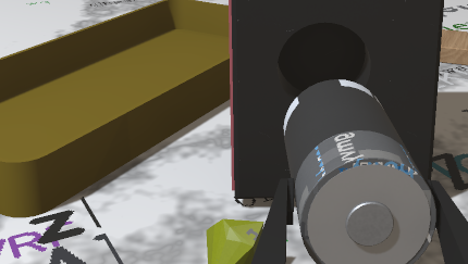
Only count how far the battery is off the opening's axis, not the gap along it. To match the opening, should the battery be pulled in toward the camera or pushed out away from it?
Pulled in

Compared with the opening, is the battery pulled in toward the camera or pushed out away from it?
Pushed out

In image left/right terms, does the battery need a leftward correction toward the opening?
No

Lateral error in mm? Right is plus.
-1 mm

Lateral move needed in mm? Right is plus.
1 mm

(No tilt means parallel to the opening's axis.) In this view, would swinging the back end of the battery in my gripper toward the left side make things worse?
No

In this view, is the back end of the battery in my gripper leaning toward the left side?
No

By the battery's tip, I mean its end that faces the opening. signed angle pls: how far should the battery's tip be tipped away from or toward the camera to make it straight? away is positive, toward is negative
-3°
